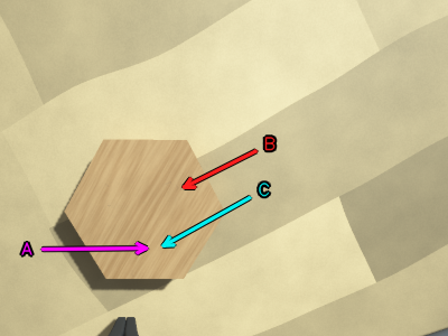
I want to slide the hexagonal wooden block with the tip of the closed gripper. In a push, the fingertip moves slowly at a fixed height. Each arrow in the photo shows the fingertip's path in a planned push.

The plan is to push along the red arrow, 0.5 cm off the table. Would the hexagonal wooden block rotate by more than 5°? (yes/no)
no
